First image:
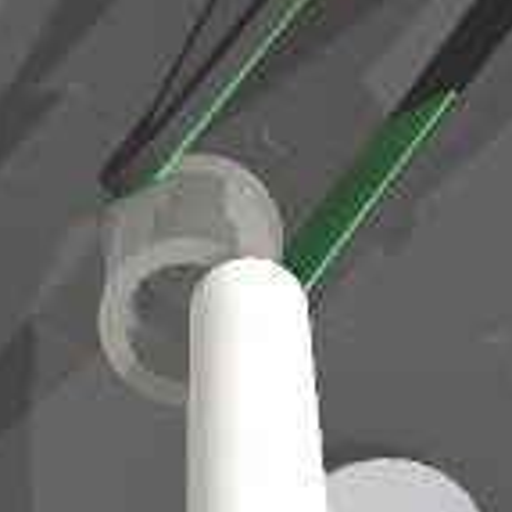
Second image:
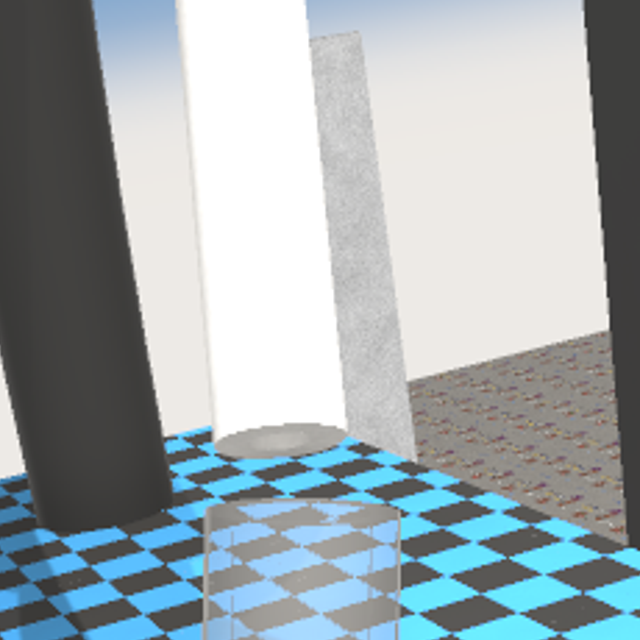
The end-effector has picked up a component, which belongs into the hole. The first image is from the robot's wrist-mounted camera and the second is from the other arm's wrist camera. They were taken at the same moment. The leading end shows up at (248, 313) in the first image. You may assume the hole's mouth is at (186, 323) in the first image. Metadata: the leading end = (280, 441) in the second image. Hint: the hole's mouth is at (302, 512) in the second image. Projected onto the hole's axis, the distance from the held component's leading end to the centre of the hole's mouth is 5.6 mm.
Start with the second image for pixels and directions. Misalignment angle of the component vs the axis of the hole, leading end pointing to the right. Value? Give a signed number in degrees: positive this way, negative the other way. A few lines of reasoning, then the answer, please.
Leading end at (280, 441)
30 mm back along its center line: (252, 133)
If it were straight, that would be at (286, 122)
The difference has a component of 34.6 px to the left
At about 10.63 px/mm, that's 34.6 / 10.63 = 3.3 mm
Its rear end leans asin(3.3 / 30) = 6° that way, so its leading end points to the right
=> +6
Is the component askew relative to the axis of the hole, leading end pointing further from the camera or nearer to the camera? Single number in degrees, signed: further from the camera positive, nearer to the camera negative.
-4
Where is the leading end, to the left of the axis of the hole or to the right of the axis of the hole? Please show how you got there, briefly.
Leading end at (280, 441), hole at (302, 512)
Gap along the axis ≈ 5.6 mm
Pushed straight in, it lands at (279, 501)
Its miss has a component of 23.6 px to the left
Scale that way ≈ 10.6 px/mm
Offset = 23.6 / 10.6 = 2.2 mm
=> Left
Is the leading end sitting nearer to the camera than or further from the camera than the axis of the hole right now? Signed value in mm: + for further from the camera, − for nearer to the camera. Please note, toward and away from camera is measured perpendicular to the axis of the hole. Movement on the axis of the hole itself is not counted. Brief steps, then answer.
The second image: leading end at (280, 441), hole at (302, 512)
The first image: leading end at (248, 313), hole at (186, 323)
Let g be the gap along the axis, d the offset away from the second image's camera, and s the offset to the right in the second image
s ≈ -2.2 mm
In the second image it looks 6.5 mm out along the axis: 0.99 g - 0.14 d = 6.5
In the first image it looks -1.6 mm out along the axis: 0.33 g + 0.69 d - 0.64 s = -1.6
Solving: g = 5.6 mm, d = -7.0 mm
=> -7.0
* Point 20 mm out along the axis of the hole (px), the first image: (180, 391)
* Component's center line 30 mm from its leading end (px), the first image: (254, 460)
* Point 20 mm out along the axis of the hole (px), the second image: (306, 308)
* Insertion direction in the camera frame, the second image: [-0.02, 1.00, -0.06]
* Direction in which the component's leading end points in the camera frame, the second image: [0.09, 0.99, -0.13]
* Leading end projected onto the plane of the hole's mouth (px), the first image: (248, 295)
